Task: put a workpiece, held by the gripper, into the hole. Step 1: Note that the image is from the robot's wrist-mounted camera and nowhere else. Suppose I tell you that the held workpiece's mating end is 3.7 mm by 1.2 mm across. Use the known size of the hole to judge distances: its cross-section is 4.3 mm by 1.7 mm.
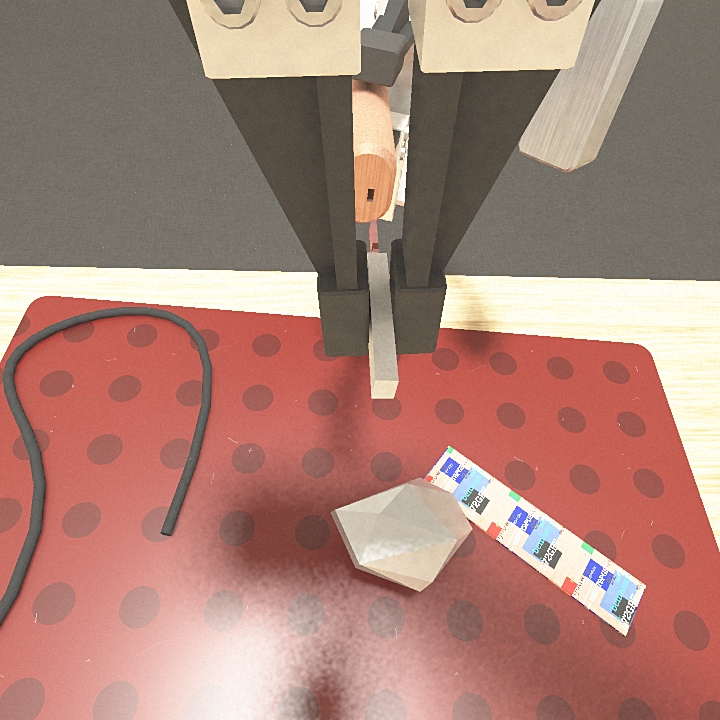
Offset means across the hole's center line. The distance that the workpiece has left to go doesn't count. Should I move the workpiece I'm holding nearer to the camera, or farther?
I should move it farther.
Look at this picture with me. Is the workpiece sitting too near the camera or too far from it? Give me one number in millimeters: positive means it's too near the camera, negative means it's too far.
+11 mm
